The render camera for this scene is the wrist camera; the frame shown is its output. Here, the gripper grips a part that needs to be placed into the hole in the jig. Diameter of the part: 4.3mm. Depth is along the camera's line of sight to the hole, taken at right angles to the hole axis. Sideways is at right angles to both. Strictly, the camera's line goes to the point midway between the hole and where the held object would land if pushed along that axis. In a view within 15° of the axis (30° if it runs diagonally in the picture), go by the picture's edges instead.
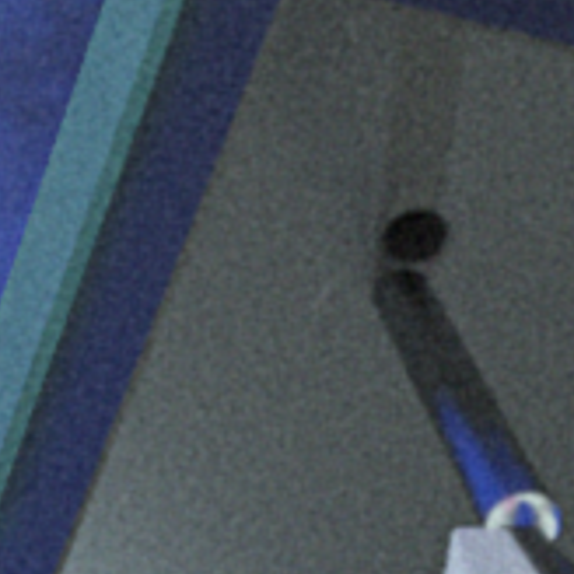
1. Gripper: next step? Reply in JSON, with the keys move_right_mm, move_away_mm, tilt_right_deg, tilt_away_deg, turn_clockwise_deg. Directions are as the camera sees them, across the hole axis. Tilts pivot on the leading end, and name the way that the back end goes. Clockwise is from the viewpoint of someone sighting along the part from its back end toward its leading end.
{"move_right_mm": 2.6, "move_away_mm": -3.2, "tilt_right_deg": -1, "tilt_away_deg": 4, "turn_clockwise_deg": 0}
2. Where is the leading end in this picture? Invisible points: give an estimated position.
(400, 291)
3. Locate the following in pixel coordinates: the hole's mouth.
(416, 240)
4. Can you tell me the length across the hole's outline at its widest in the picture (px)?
65
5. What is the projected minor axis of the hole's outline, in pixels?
52
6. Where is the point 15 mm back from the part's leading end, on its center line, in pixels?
(459, 403)
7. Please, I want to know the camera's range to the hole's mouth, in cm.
13.6 cm
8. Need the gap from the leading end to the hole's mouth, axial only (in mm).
0
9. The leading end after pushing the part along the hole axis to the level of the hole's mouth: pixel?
(399, 289)
